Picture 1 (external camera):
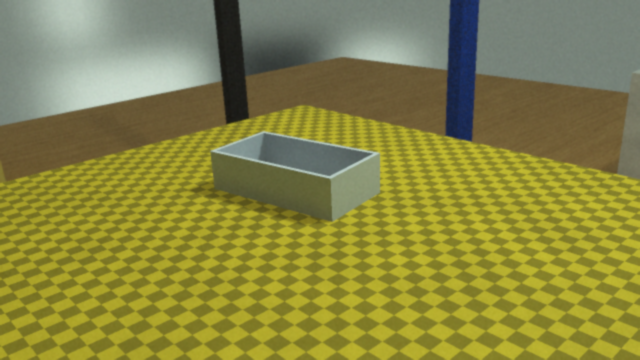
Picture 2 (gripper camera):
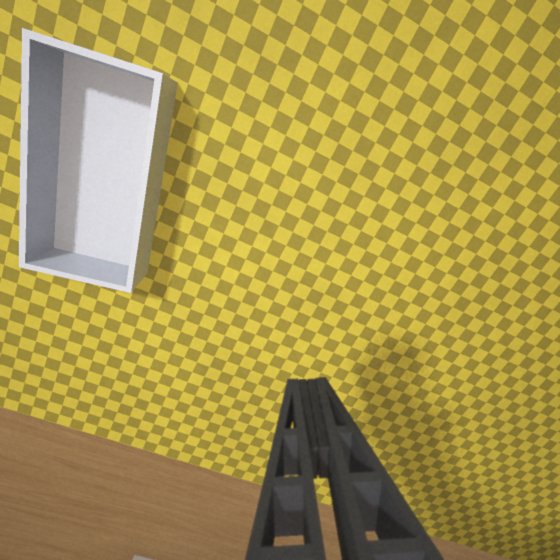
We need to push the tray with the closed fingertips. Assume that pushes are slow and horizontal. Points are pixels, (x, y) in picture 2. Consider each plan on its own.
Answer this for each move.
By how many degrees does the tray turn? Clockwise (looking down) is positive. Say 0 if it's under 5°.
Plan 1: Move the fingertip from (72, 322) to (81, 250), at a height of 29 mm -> 0
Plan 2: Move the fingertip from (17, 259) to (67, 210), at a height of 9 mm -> -17
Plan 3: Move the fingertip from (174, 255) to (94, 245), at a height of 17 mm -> 29
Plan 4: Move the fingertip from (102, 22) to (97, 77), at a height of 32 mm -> 0
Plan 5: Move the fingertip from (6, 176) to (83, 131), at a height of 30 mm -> 26
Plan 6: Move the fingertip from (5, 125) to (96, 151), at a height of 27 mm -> 24
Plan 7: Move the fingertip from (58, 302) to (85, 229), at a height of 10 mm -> 0
